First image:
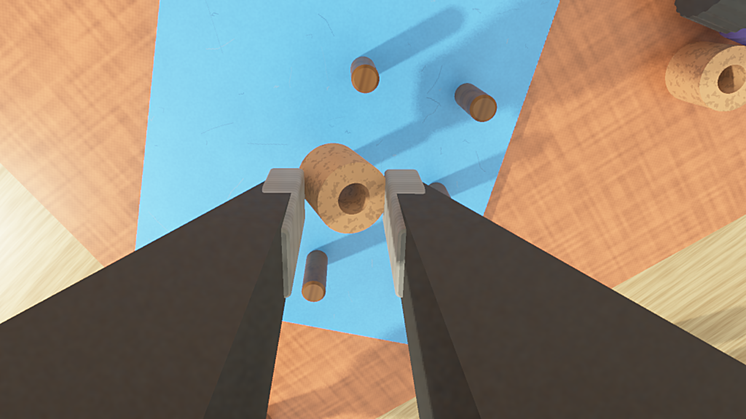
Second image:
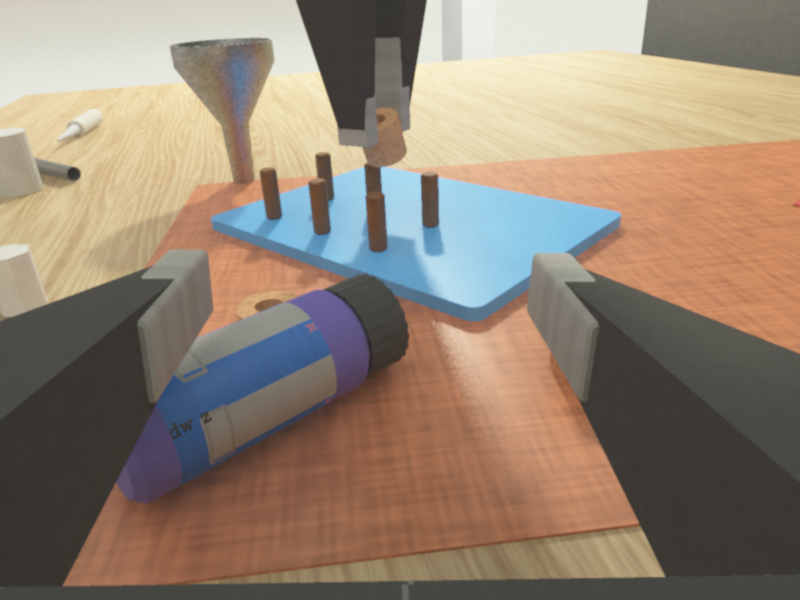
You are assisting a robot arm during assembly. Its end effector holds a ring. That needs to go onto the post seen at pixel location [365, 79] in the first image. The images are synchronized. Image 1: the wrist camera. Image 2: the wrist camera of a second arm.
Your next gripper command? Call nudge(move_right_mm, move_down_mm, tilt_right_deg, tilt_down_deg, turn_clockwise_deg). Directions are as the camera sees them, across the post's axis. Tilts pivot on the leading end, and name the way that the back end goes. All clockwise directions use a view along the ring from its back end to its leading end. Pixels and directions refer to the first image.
nudge(9.1, -23.2, -21, -2, 0)
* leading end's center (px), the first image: [330, 175]
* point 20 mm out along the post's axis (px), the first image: [368, 93]
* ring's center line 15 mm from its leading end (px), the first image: [351, 196]
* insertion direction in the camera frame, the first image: [-0.04, -0.37, 0.93]
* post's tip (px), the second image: [429, 173]
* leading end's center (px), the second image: [386, 155]
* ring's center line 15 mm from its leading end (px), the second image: [377, 122]
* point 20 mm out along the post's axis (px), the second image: [428, 119]
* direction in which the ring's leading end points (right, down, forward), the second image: [0.23, 0.69, 0.69]
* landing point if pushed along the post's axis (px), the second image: [387, 162]
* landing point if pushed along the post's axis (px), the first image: [330, 172]
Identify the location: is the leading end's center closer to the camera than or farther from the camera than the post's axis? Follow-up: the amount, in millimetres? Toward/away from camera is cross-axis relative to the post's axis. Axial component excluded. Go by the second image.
farther, 18.7 mm
